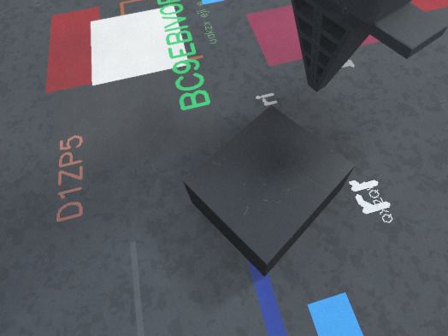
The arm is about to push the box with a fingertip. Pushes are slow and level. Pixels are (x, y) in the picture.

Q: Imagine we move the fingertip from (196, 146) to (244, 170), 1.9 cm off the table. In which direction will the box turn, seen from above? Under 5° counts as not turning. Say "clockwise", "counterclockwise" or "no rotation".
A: no rotation
